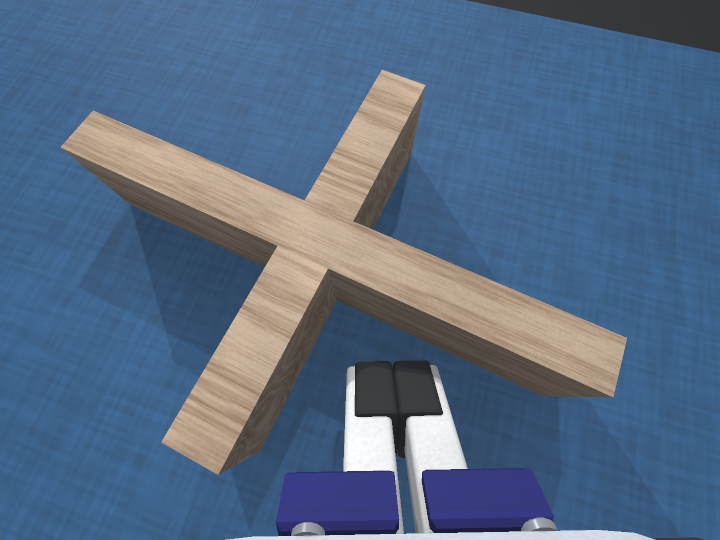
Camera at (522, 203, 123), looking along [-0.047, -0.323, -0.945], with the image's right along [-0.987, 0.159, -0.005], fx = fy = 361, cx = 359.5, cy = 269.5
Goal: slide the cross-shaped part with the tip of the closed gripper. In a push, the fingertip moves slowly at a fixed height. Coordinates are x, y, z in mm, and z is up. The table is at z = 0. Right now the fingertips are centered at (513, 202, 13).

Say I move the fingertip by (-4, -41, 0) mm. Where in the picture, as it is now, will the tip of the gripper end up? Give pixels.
(379, 251)

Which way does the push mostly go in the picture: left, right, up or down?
up

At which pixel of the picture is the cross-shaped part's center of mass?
(322, 256)

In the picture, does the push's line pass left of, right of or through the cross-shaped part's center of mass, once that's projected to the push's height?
Right of it

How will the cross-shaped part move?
It slides, and turns counterclockwise by about 15° (seen from above).

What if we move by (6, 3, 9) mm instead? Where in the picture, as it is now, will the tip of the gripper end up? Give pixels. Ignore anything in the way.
(372, 396)

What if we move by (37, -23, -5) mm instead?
(261, 329)

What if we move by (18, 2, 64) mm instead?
(290, 403)

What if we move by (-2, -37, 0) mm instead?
(375, 264)
